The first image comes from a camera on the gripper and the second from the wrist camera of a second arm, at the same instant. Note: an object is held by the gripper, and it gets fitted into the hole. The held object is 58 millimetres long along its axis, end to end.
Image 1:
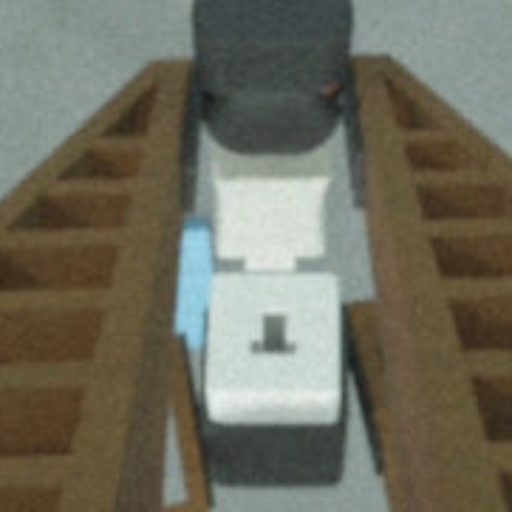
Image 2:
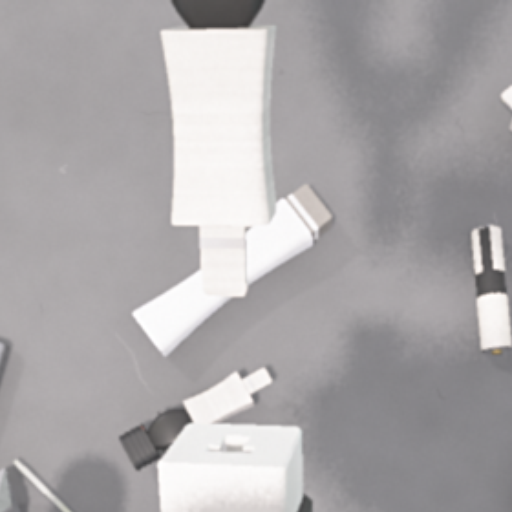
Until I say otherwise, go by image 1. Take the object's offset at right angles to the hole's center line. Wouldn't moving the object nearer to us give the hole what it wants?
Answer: Yes
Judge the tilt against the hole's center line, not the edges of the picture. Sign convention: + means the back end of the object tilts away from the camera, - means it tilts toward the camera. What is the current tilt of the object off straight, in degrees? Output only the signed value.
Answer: -4
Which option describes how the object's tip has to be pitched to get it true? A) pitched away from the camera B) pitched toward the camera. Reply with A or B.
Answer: B
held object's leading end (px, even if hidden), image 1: (269, 250)
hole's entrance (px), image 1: (274, 331)
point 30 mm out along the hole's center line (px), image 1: (271, 228)
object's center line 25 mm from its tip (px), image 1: (270, 163)
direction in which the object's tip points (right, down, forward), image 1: [-0.02, 0.48, 0.88]
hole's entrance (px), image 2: (232, 444)
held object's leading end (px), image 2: (227, 290)
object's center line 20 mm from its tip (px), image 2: (222, 129)
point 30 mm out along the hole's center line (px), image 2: (224, 220)
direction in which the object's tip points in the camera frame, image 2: [0.02, 0.88, 0.48]
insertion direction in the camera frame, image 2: [0.03, 0.91, 0.41]
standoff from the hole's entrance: 20.8 mm
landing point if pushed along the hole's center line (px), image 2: (233, 439)
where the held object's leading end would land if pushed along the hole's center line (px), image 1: (271, 319)
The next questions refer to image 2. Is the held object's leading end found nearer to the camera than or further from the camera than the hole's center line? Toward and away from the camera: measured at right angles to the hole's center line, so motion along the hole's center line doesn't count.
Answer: further
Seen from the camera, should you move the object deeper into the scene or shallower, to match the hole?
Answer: Shallower
